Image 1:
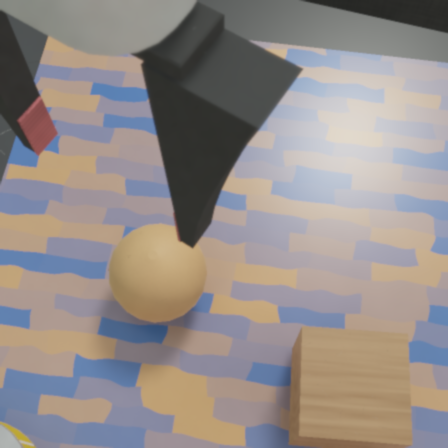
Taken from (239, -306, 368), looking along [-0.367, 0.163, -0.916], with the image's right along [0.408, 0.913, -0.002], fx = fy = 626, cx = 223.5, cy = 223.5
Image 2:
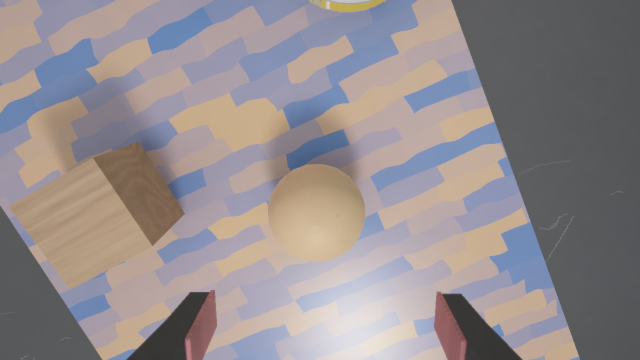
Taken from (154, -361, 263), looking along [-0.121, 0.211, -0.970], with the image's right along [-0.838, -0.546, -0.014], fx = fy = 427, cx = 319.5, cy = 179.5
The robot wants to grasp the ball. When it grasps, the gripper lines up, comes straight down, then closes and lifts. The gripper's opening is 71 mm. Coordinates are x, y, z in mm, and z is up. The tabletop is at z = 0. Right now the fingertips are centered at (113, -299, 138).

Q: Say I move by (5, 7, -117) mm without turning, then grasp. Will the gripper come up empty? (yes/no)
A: no

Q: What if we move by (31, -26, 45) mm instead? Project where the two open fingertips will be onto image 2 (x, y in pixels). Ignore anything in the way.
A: (89, 253) and (444, 255)

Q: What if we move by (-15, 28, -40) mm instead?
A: (237, 323) and (401, 324)

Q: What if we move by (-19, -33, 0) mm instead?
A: (321, 258) and (548, 259)

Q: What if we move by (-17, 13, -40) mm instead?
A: (258, 299) and (425, 300)

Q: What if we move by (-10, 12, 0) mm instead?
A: (224, 349) and (437, 351)

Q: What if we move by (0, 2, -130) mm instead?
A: (266, 198) and (381, 199)

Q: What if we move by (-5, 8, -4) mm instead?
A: (219, 326) and (428, 328)
